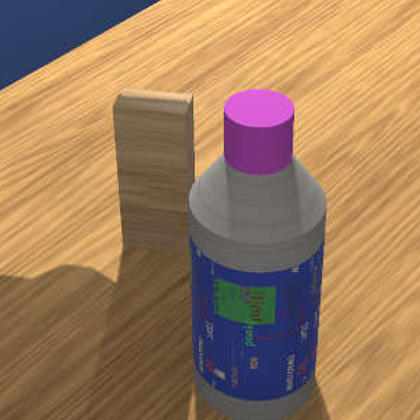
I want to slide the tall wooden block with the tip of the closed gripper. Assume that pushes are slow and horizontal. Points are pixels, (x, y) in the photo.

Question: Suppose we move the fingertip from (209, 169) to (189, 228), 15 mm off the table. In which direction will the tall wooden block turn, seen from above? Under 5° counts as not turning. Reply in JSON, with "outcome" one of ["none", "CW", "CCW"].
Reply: {"outcome": "CW"}
